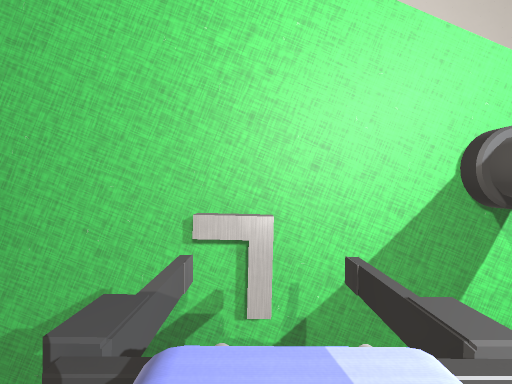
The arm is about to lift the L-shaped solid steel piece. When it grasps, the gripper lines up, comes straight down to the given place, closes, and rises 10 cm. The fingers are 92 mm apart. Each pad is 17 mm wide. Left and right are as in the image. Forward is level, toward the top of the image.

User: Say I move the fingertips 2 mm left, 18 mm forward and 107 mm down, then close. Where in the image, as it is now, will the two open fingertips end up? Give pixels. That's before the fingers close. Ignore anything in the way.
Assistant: (218, 215) and (301, 216)

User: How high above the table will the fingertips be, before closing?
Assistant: 5 mm

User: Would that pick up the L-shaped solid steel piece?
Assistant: No

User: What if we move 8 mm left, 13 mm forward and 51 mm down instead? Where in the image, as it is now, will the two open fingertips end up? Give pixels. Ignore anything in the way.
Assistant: (200, 229) and (309, 230)

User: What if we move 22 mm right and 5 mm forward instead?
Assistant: (230, 259) and (381, 260)

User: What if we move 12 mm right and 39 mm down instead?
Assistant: (222, 249) and (338, 250)

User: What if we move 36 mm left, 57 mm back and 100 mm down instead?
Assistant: (186, 285) and (271, 285)

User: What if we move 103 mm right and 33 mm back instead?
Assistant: (361, 320) and (510, 322)

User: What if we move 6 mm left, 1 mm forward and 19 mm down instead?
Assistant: (192, 256) and (324, 257)

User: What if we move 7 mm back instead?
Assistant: (193, 279) and (344, 281)
